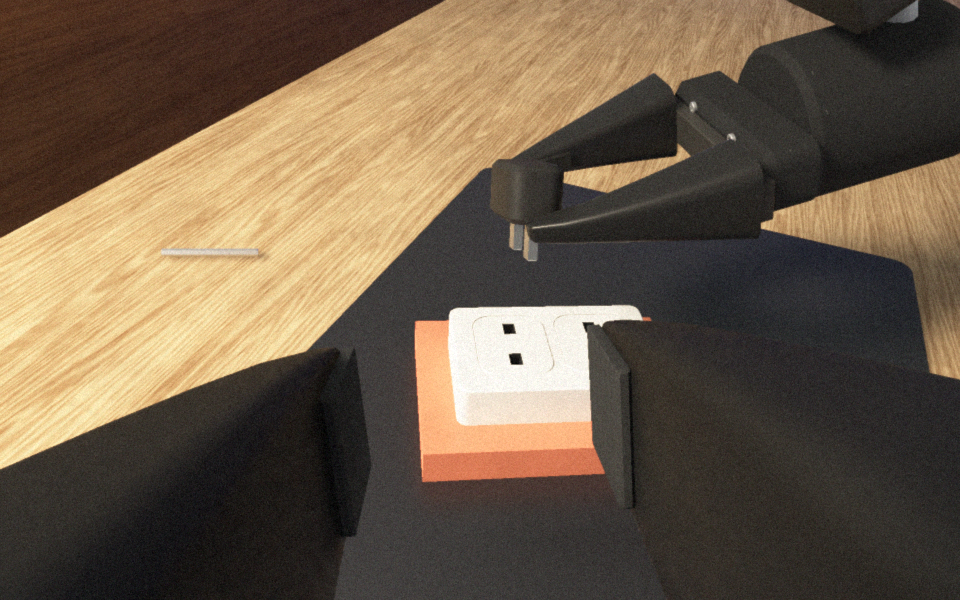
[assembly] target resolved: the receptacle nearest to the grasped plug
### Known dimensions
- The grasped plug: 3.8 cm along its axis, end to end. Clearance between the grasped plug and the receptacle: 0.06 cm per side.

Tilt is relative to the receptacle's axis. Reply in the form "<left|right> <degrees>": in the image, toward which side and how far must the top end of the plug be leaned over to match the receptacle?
right 4
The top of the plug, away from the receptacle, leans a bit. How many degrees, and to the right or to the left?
4° to the left
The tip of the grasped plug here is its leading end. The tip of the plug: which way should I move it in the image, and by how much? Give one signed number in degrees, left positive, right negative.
4°
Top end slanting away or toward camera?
away
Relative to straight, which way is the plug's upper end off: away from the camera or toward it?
Its upper end is off away from the camera.
